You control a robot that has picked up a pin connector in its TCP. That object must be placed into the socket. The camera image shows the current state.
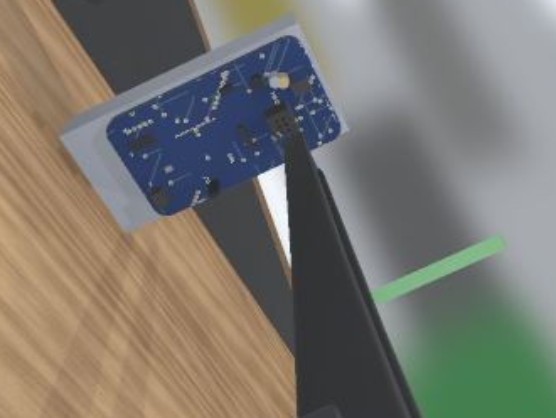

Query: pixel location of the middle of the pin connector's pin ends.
(279, 143)
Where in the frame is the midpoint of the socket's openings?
(284, 129)
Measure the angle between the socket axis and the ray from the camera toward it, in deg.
28°
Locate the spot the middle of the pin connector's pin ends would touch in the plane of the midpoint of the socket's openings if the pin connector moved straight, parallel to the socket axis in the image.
(277, 132)
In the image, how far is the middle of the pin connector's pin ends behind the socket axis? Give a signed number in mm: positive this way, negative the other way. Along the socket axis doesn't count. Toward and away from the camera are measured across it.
0.9
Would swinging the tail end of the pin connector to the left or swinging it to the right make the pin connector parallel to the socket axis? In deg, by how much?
Hard to tell from this view: probably between 39° left and 3° left. A closer look or another angle would help.
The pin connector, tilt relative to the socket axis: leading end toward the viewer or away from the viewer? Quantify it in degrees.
Hard to tell from this view: somewhere between 7° toward and 30° away. A closer look or another angle would help.
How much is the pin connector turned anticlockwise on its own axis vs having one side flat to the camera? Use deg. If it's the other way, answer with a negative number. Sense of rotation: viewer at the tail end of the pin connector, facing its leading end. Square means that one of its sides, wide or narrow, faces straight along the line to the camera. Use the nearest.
-21
